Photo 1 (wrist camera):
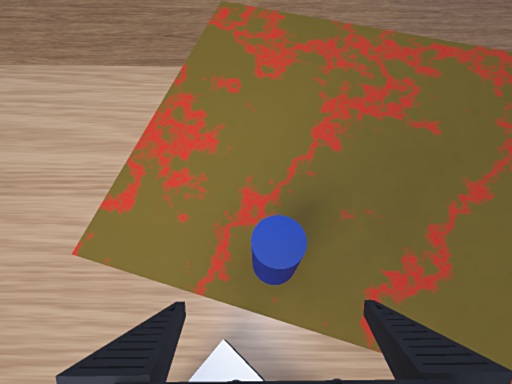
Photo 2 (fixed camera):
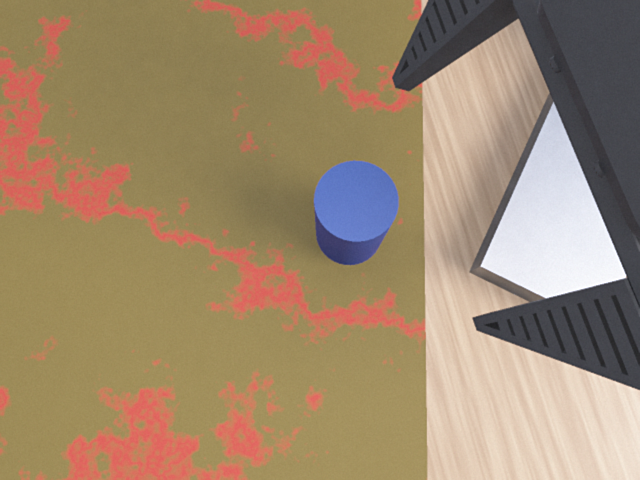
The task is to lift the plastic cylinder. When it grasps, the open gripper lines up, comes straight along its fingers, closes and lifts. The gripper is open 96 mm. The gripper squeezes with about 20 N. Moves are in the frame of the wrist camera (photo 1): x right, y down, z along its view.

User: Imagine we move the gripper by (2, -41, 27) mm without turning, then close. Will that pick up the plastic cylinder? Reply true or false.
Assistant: true

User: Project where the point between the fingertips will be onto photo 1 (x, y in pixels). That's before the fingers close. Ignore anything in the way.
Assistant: (275, 225)

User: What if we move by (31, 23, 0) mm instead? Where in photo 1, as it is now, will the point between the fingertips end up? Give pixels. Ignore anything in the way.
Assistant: (332, 350)

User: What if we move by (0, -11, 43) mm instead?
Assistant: (270, 267)
